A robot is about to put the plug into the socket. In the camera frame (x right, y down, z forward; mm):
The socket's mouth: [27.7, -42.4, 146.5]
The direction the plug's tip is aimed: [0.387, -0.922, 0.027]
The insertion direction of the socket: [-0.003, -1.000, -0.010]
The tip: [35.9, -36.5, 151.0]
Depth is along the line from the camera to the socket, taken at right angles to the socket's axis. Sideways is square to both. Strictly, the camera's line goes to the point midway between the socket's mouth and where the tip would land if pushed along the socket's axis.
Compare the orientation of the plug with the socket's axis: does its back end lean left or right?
Left
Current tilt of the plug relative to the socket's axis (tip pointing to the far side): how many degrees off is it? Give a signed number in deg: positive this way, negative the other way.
7
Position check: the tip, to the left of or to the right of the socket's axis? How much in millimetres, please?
Right, 7.0 mm
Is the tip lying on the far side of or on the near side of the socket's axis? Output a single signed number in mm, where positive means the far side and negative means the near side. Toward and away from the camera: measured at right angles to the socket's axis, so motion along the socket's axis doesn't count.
6.1
